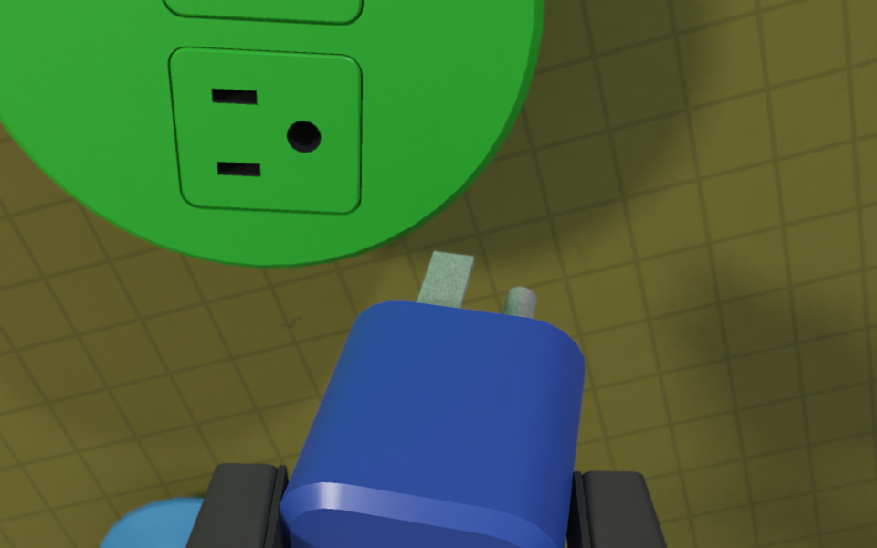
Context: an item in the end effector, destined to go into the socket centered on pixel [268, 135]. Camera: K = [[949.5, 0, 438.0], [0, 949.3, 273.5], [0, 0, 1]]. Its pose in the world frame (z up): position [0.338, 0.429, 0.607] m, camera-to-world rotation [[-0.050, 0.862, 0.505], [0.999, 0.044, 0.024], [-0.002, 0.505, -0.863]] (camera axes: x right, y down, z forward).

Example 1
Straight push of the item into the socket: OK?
Not yet. Swing the item's tail end 10° right and 10° toward the camera, pivoting on its tip. Move the item 38 mm left and 14 mm toward the camera. Then guide it straight in.

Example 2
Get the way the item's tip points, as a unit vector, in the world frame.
[-0.16, 0.19, -0.97]

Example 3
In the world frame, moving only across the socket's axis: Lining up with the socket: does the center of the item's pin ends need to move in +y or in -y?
-y

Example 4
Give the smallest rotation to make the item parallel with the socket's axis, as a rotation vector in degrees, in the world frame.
[-11, -9, 0]

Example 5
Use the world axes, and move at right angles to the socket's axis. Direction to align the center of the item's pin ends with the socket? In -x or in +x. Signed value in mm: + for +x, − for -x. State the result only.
-18
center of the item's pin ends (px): (485, 291)
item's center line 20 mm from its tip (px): (462, 380)
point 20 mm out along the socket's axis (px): (246, 187)
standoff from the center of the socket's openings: 17 mm
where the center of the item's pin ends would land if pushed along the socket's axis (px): (481, 241)
